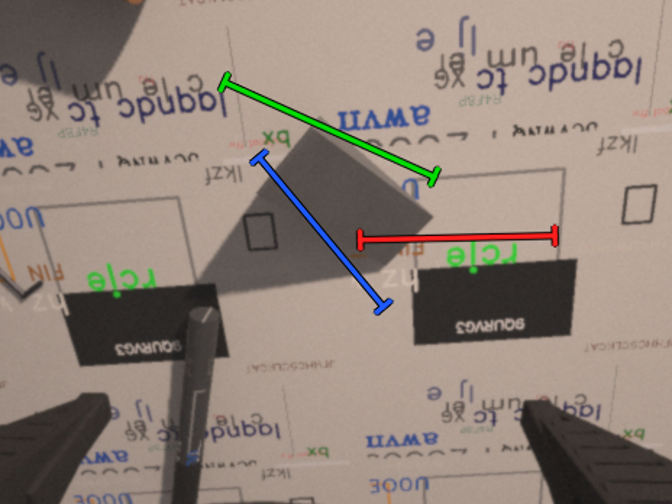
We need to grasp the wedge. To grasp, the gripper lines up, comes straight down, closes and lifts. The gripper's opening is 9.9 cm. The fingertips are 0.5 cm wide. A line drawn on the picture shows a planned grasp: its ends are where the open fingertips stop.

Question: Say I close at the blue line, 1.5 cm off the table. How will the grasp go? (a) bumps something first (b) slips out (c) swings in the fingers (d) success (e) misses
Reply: b
